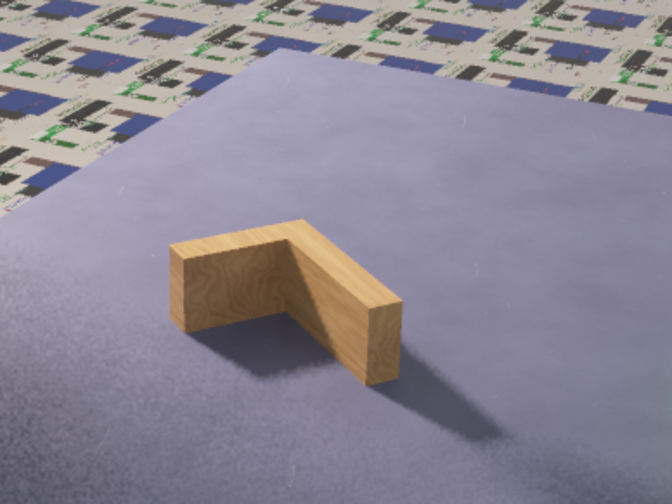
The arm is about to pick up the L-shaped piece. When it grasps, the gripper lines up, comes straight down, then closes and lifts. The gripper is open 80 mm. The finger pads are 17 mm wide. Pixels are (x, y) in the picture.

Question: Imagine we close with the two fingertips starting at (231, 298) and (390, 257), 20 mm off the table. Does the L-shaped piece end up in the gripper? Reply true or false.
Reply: true
